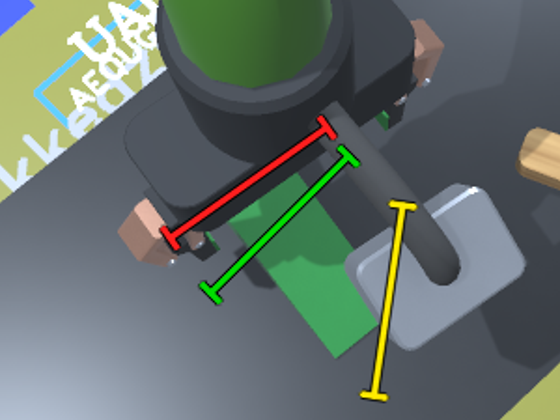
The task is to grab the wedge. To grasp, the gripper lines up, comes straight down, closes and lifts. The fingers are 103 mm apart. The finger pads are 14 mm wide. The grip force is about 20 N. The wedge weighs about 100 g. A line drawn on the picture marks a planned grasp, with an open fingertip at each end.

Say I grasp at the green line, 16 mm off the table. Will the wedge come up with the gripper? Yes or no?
Yes
